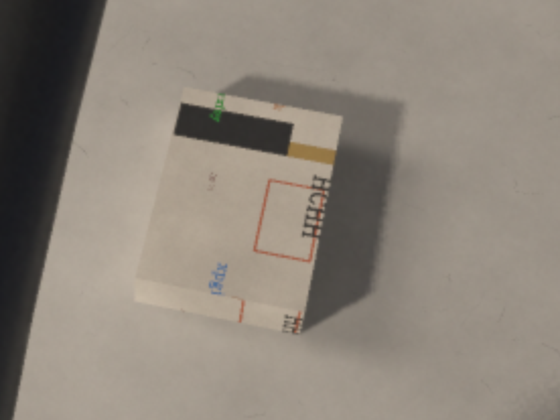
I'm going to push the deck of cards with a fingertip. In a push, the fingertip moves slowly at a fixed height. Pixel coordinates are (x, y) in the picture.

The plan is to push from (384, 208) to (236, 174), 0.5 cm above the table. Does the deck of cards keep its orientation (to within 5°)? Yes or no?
No
